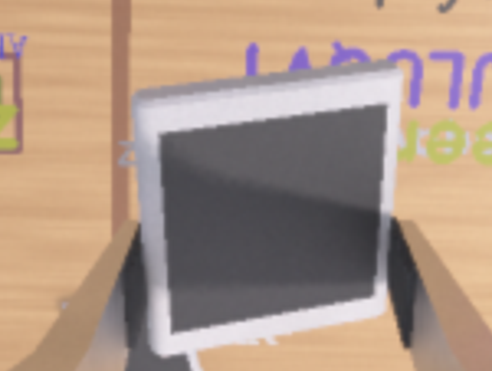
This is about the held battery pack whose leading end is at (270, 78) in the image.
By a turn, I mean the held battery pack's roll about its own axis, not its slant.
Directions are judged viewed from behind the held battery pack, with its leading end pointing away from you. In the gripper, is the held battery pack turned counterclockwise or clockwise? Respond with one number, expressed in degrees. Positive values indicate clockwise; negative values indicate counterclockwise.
17
